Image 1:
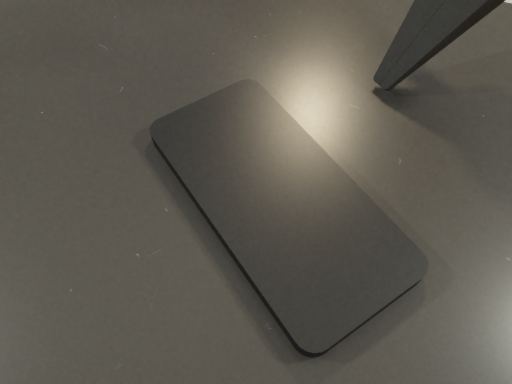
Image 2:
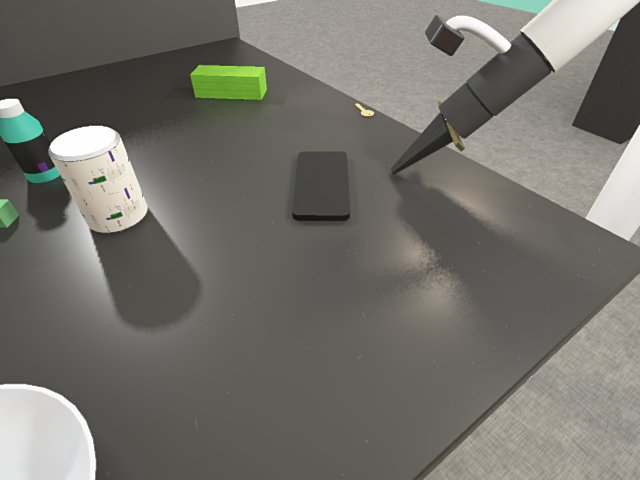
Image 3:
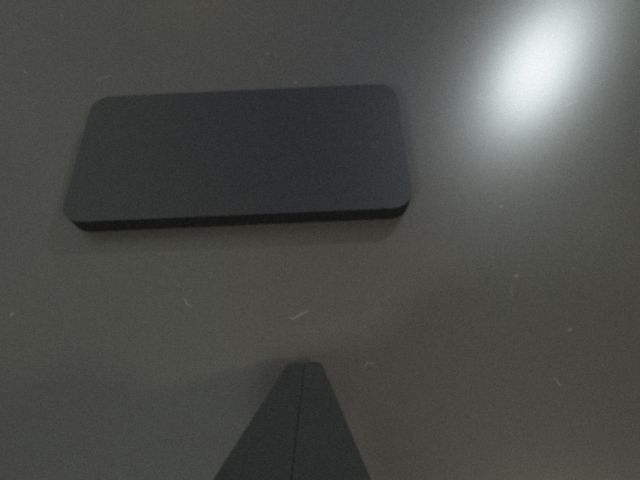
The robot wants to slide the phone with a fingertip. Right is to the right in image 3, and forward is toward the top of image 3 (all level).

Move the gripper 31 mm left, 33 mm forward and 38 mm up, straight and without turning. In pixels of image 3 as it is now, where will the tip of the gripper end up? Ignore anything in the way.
(206, 242)

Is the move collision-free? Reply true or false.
true
